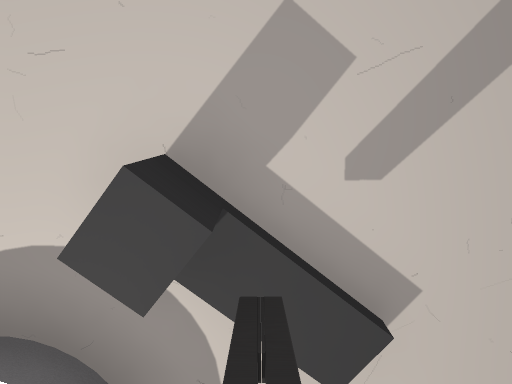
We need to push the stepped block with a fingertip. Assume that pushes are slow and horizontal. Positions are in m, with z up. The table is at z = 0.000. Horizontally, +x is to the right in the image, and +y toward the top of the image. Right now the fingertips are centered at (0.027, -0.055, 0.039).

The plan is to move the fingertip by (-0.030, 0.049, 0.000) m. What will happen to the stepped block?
It slides, and turns counterclockwise by about 5° (seen from above).
